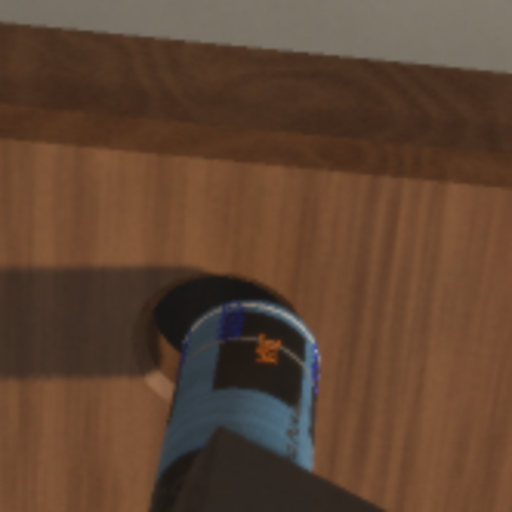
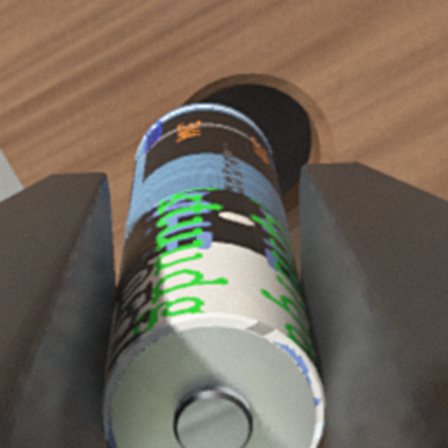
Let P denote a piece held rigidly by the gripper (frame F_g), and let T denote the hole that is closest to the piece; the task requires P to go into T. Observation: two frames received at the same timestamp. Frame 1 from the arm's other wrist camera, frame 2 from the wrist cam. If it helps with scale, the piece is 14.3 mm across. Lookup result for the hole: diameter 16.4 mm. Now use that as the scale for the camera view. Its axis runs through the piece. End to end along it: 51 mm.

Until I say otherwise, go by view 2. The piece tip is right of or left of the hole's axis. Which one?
left
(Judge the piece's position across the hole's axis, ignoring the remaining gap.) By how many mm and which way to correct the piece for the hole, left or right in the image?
4.8 mm right
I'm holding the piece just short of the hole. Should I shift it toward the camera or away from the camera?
I should shift it away from the camera.
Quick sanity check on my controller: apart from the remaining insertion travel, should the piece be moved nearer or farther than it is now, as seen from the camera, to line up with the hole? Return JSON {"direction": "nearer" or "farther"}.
{"direction": "farther"}
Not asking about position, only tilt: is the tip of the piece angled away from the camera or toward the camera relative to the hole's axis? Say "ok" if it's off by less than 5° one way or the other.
ok
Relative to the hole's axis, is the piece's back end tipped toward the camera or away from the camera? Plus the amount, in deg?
away, 1°
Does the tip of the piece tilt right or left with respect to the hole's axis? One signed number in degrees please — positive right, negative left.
4
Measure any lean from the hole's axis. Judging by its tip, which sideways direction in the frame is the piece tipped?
Right
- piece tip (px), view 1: [250, 358]
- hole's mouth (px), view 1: [219, 346]
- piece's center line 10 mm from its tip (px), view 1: [243, 410]
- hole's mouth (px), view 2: [248, 160]
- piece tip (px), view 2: [203, 169]
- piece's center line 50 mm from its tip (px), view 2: [212, 418]
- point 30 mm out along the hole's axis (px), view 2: [285, 251]
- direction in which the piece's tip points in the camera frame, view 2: [0.04, -0.38, 0.93]
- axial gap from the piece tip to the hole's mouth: 0.0076 m
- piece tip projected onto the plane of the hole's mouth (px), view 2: [199, 151]
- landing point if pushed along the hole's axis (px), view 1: [255, 317]
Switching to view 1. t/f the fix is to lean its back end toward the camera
false
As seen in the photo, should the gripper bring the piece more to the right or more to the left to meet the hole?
It should bring it more to the left.
